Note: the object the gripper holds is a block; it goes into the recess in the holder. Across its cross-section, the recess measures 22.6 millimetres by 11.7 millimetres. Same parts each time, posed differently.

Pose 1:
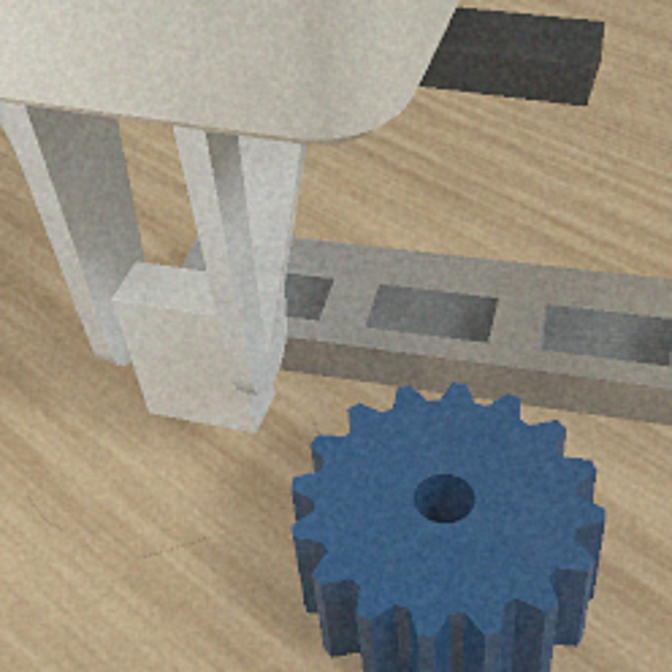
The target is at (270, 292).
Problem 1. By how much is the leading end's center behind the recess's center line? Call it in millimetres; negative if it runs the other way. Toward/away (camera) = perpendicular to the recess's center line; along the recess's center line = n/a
-29.5

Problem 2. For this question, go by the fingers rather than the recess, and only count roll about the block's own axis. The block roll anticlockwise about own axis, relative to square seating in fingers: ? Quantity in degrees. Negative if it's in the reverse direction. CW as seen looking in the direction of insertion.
0.0

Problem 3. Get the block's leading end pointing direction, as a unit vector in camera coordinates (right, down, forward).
[0.15, 0.71, 0.69]

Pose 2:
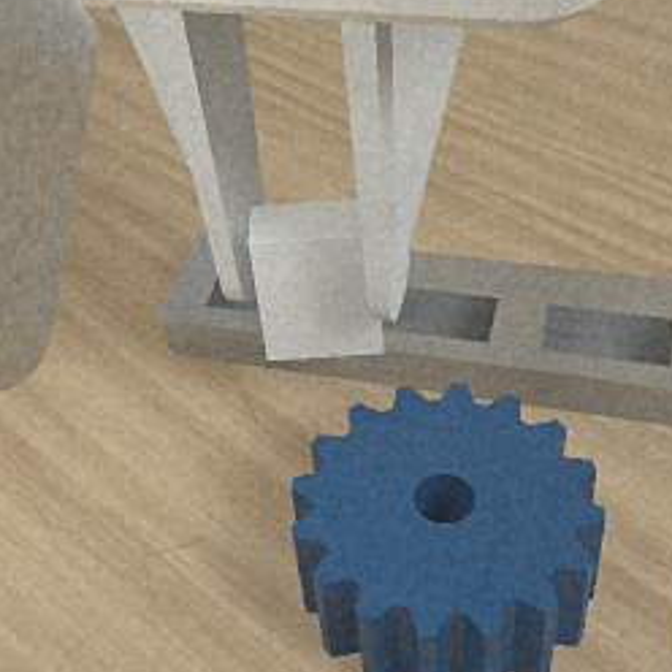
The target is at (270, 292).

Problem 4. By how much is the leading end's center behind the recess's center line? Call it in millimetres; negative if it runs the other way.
-21.7

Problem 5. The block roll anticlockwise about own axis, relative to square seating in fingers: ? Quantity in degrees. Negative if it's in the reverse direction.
15.5

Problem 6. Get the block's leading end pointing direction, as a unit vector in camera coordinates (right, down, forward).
[0.11, 0.70, 0.70]

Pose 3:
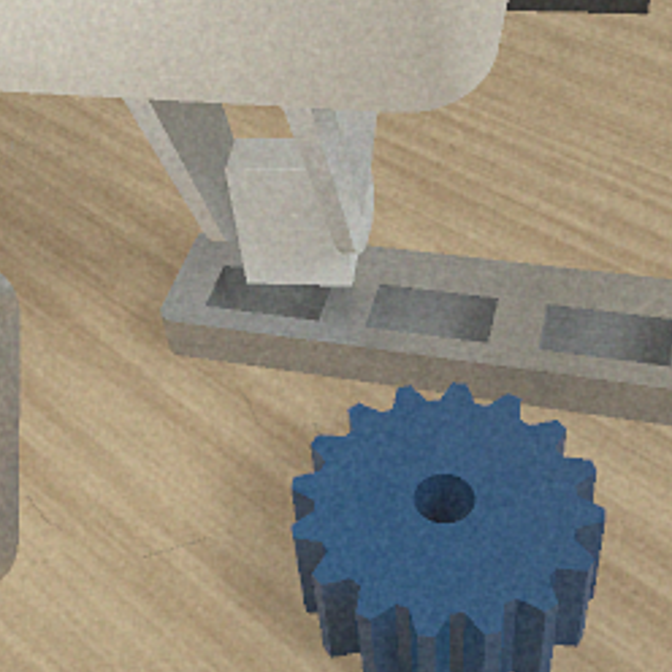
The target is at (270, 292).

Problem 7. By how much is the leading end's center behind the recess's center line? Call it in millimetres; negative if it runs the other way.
0.5

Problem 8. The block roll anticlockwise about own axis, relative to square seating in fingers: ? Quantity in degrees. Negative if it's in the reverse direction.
6.9

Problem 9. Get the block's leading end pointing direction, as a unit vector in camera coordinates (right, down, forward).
[0.13, 0.70, 0.70]
